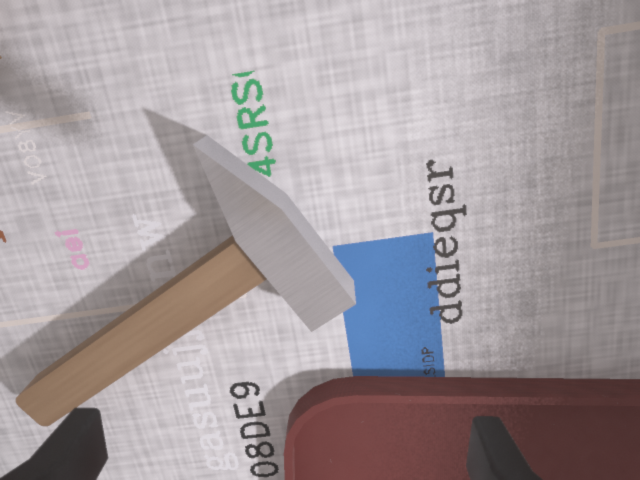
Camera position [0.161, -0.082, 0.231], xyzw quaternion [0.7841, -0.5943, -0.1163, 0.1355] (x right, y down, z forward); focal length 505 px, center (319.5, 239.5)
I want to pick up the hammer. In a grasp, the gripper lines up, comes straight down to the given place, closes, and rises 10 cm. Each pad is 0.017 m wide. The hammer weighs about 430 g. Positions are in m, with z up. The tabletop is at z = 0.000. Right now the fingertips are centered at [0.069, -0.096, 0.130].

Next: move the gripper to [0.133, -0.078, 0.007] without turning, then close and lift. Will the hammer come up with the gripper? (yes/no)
no
